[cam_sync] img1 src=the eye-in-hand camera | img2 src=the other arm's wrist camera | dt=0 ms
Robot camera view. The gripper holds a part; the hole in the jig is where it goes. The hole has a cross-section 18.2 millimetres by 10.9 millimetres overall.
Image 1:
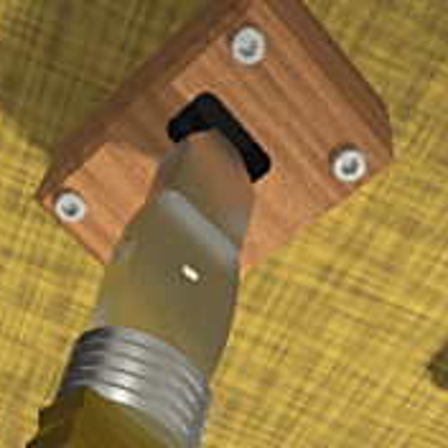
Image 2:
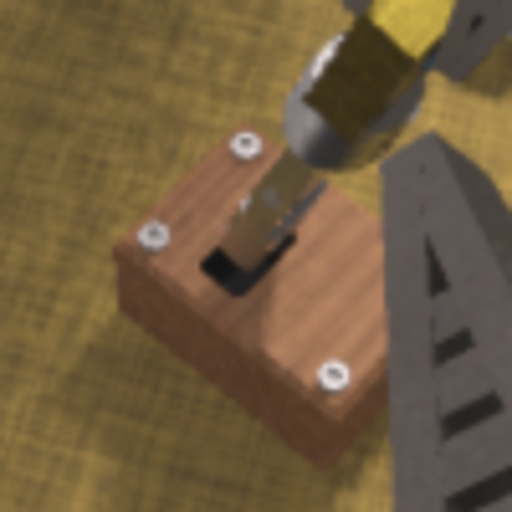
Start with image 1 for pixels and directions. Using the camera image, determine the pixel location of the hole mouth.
[219, 146]

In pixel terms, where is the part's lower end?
[219, 145]

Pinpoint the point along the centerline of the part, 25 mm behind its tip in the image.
[188, 240]

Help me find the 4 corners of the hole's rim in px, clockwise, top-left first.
[160, 128], [207, 85], [277, 164], [230, 203]

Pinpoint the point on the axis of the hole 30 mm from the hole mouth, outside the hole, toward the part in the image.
[202, 225]

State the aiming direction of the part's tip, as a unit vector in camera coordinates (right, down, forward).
[0.25, -0.78, 0.58]

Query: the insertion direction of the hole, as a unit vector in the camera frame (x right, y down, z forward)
[0.16, -0.63, 0.76]

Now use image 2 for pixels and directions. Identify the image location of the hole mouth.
[249, 251]

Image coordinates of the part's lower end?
[245, 249]

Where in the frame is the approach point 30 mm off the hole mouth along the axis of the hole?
[256, 168]

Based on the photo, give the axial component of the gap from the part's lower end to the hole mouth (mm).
0.8 mm

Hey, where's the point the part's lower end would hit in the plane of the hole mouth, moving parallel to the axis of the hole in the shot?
[245, 251]

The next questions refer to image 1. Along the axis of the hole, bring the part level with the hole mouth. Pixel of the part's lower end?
[220, 143]

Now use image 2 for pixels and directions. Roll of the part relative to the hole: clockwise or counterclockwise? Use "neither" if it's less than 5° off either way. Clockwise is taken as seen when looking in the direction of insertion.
neither

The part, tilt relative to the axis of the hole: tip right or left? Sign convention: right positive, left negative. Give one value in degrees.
-14

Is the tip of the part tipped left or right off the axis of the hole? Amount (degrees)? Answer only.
Left, 14°

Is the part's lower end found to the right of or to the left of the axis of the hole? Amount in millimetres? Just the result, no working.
Left, 0.7 mm

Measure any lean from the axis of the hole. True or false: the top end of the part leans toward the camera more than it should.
True

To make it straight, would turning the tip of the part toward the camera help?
Yes
